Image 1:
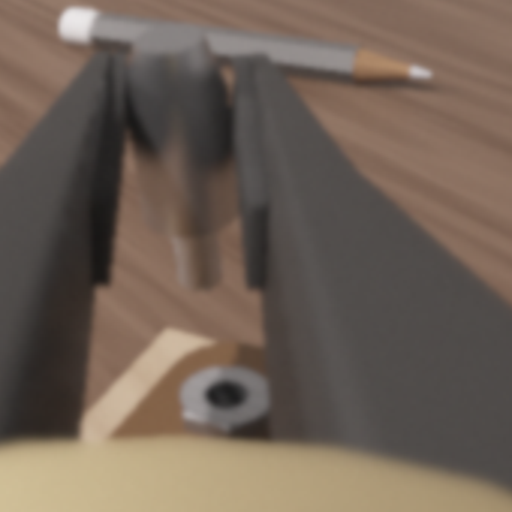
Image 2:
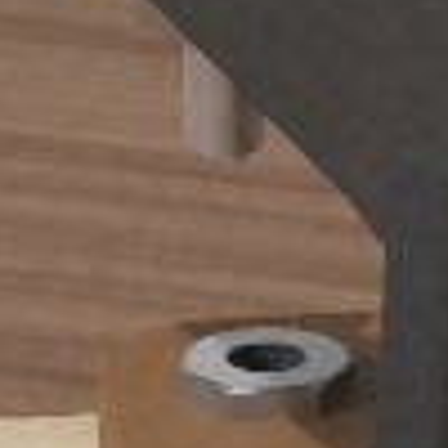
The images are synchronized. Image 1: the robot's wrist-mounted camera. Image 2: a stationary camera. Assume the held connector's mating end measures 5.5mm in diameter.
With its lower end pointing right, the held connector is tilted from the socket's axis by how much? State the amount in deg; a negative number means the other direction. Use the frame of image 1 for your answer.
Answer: 4
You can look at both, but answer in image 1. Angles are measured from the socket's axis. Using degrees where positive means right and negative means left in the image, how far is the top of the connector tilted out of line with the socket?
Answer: -4°
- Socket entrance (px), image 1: (226,394)
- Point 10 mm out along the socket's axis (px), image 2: (265,226)
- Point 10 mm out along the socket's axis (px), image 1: (224,328)
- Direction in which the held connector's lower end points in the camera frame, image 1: [0.12, 0.91, 0.40]
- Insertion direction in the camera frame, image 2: [0.00, 0.90, 0.44]
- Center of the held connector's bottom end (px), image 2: (225,150)
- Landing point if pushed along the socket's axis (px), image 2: (228,361)
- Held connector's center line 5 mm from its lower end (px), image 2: (223,85)
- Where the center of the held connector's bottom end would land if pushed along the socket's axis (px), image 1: (206,389)
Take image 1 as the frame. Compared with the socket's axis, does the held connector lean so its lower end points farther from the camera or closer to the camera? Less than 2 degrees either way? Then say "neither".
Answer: Farther
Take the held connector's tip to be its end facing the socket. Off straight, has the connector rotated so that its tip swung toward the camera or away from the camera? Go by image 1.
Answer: Away from the camera
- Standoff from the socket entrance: 0.0159 m
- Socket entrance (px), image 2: (266,357)
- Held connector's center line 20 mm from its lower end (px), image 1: (183,144)
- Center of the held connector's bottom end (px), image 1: (202,283)
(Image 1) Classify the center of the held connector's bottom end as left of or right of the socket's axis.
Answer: Left
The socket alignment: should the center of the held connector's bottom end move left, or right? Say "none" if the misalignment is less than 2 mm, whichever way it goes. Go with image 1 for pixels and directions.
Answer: Right
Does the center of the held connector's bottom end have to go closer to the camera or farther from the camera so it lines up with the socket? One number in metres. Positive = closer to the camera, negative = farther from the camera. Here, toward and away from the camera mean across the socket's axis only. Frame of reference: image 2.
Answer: -0.0005
